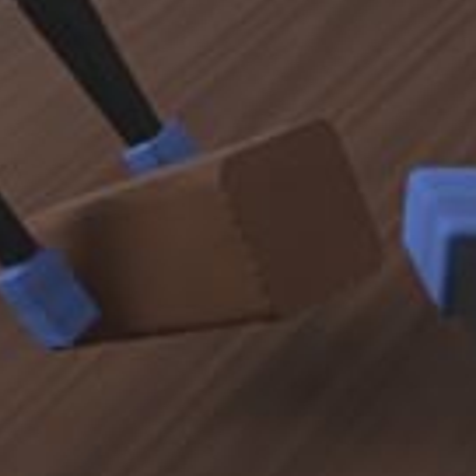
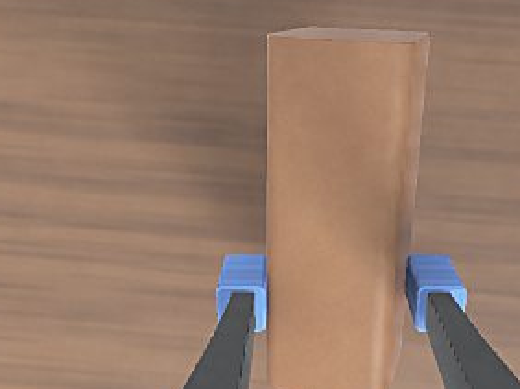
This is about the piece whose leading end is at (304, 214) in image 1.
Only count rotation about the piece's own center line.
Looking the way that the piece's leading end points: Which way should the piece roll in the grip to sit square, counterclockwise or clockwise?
Clockwise
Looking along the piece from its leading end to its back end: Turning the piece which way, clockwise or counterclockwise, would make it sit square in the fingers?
Counterclockwise
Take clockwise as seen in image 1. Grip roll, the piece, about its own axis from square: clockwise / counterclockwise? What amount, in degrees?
18 degrees clockwise
